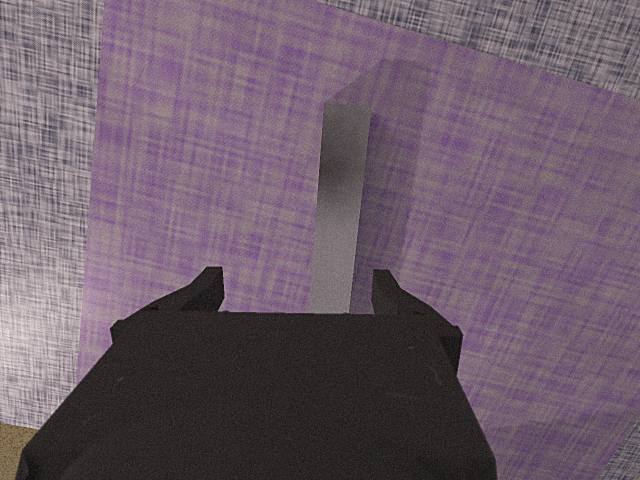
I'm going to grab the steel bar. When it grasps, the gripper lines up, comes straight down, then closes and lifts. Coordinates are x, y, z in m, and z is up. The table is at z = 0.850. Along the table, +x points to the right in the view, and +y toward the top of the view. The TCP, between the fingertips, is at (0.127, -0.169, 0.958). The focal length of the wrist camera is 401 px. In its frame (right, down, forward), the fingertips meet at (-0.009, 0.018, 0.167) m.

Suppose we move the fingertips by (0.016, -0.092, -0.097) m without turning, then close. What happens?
It swings in the fingers, since they grip too far from its center of mass.

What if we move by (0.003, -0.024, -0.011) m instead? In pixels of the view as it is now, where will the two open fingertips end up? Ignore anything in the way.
(240, 318) and (374, 320)

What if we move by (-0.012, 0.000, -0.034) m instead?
(216, 252) and (341, 254)

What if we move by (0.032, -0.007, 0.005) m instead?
(300, 303) and (451, 306)

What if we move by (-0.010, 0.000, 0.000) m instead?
(199, 282) and (347, 284)

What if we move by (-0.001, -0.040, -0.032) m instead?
(242, 325) and (360, 327)

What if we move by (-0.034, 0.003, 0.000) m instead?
(142, 274) and (291, 277)

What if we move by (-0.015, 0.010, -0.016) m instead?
(197, 246) and (335, 248)
